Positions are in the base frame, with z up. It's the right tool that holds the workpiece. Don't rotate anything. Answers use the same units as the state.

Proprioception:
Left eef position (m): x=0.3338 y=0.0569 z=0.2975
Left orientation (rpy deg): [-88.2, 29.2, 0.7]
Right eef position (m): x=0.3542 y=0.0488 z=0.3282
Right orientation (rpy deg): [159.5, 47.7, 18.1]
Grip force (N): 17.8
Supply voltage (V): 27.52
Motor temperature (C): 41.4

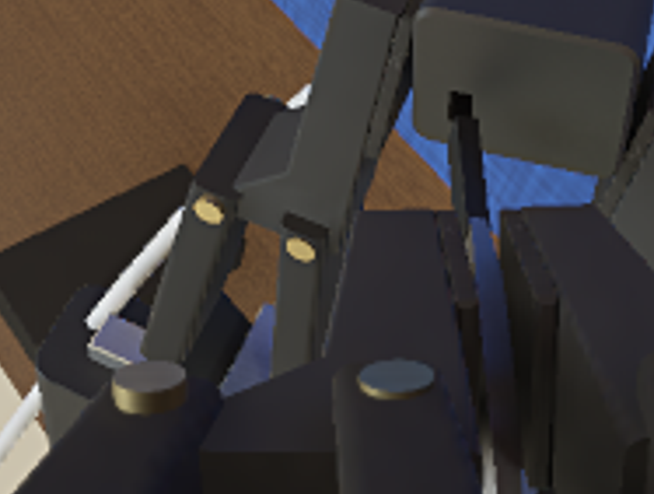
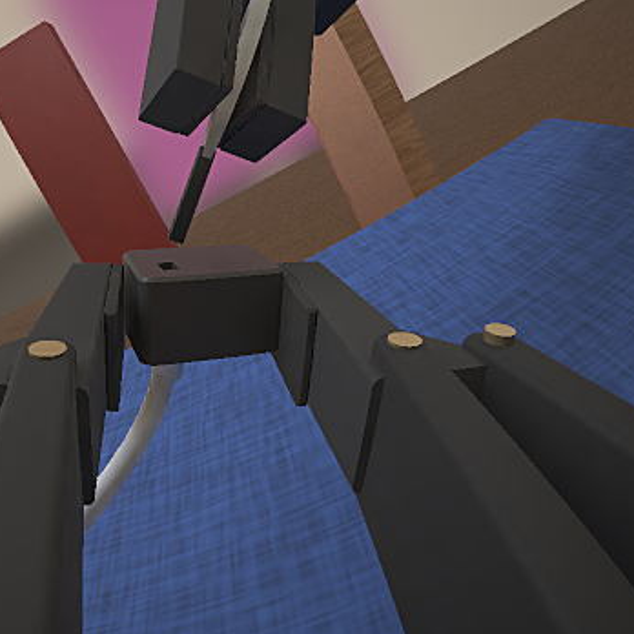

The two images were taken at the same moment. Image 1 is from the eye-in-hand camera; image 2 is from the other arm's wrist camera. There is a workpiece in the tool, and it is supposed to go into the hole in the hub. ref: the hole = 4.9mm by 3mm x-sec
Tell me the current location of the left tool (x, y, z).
x=0.3338 y=0.0569 z=0.2975
